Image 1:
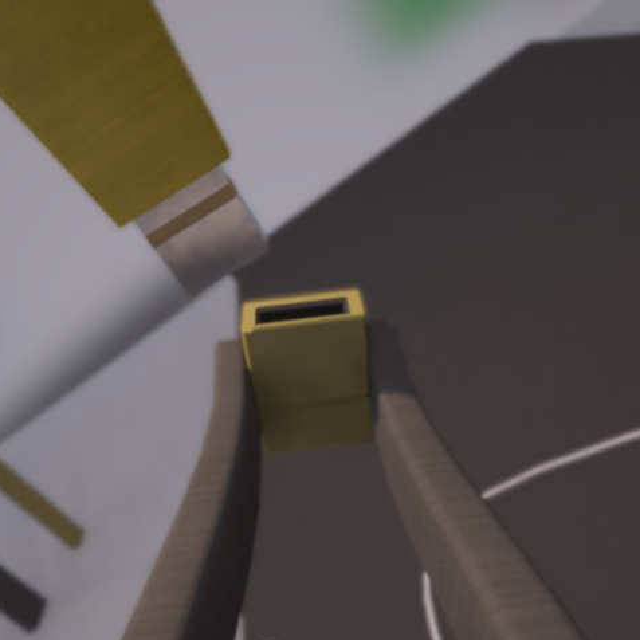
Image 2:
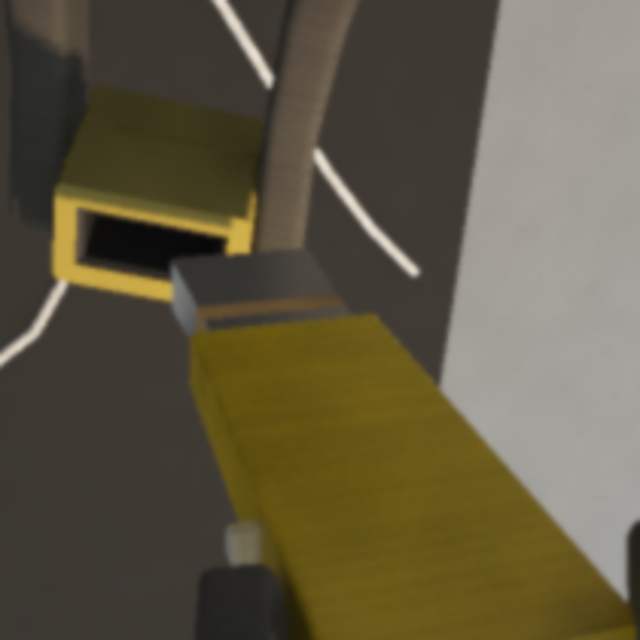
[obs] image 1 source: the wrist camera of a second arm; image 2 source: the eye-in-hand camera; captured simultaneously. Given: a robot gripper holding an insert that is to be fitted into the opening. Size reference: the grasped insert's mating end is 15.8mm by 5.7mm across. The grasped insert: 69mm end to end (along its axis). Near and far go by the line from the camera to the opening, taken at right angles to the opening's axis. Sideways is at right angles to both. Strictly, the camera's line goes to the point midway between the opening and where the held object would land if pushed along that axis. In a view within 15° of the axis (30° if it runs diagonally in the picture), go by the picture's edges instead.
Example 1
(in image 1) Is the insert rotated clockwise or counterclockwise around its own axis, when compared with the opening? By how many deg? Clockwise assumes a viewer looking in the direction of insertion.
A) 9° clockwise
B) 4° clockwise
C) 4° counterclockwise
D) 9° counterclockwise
C
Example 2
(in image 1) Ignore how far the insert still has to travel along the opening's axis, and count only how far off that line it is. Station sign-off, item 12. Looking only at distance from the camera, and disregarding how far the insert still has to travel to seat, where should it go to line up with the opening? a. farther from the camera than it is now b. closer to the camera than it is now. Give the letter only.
a
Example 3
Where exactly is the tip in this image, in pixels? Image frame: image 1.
(230, 268)
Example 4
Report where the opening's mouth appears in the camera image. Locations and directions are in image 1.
(301, 310)
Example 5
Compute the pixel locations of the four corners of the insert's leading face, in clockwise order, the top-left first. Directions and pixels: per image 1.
(194, 284), (267, 240), (268, 250), (193, 296)
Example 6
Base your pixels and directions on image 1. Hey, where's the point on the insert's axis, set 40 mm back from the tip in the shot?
(66, 33)
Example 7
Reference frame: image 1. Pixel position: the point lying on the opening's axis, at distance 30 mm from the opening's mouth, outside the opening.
(279, 143)
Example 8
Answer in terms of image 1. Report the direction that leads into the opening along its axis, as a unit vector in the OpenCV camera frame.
[0.10, 0.82, 0.56]
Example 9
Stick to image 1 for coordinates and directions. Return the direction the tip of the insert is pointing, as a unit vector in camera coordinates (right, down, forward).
[0.48, 0.70, 0.52]
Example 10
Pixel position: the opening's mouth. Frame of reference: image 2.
(151, 250)
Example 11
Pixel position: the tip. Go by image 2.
(238, 274)
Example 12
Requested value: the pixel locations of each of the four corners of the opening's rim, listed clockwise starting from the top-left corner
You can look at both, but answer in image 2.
(83, 214), (220, 241), (216, 285), (82, 259)
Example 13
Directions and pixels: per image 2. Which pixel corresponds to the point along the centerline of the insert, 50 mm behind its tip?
(407, 556)
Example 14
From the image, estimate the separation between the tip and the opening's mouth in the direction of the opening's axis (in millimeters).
12.3 mm
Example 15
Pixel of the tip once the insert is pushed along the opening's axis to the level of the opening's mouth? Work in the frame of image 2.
(247, 222)
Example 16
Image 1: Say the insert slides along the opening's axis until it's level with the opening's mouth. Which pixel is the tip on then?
(242, 332)
